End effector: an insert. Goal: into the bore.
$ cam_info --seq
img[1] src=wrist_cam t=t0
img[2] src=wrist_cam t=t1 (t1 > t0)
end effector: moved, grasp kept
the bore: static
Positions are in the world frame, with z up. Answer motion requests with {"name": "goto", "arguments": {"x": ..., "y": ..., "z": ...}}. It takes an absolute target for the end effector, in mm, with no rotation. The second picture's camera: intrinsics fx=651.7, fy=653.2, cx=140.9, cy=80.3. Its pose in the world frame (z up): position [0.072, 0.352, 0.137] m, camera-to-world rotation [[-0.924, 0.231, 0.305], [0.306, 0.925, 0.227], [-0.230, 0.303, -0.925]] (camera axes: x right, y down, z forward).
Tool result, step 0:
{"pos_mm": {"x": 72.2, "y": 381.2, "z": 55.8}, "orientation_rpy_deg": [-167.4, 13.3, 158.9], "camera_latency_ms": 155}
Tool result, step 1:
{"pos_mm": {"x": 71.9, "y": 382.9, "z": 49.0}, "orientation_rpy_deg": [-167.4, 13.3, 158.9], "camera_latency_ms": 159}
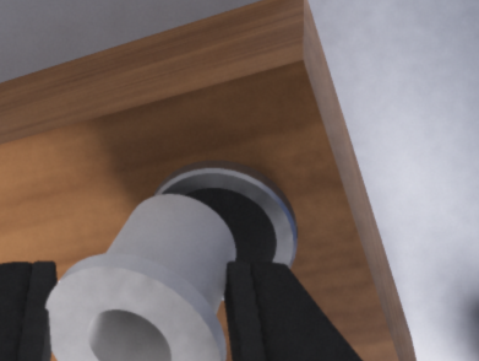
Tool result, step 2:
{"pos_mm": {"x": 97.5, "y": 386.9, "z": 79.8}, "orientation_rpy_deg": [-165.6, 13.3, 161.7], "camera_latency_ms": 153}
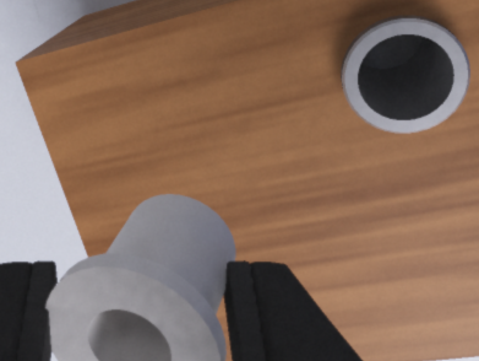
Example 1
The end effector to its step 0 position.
{"name": "goto", "arguments": {"x": 72.2, "y": 381.2, "z": 55.8}}

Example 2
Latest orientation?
[-165.6, 13.3, 161.7]
